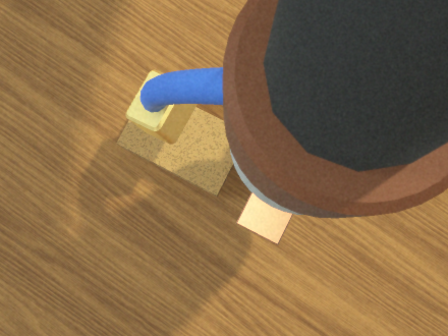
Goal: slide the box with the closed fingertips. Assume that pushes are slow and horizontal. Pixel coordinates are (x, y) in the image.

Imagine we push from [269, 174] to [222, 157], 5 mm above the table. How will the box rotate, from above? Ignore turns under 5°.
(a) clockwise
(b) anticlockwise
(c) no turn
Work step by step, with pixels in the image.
In the image, it goes mostly left.
The center of mass is at [184, 141].
The push's line passes through the center of mass.
Pushing left, through the center of mass, slides it with almost no turn.
Answer: c
